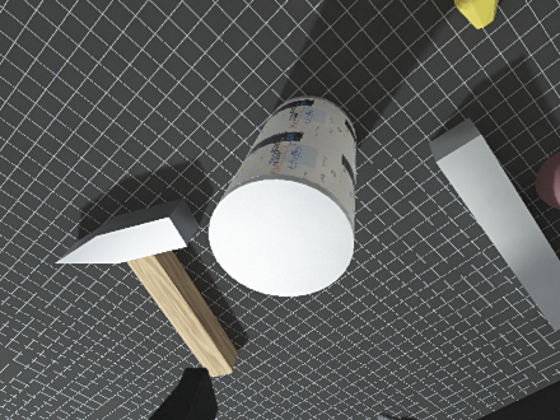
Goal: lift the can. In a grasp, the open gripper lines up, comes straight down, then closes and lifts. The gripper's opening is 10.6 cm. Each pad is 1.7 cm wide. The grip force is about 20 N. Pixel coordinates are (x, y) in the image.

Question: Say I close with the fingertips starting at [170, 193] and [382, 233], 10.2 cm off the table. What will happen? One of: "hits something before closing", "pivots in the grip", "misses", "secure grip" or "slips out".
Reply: secure grip
